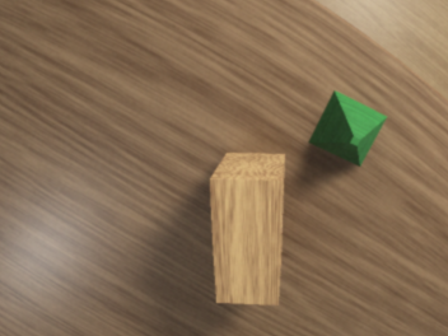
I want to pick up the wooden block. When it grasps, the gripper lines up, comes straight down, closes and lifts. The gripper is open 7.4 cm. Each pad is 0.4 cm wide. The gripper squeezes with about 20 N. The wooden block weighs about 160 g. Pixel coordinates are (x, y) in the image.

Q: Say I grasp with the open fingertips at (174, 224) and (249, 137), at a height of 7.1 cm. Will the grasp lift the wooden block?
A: No
